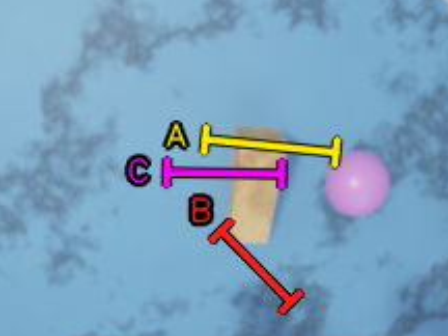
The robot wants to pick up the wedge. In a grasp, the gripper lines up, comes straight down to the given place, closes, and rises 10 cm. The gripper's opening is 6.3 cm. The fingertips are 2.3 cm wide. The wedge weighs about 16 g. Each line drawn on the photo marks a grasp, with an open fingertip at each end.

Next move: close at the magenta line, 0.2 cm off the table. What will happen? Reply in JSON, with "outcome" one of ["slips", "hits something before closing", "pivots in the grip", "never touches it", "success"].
{"outcome": "success"}
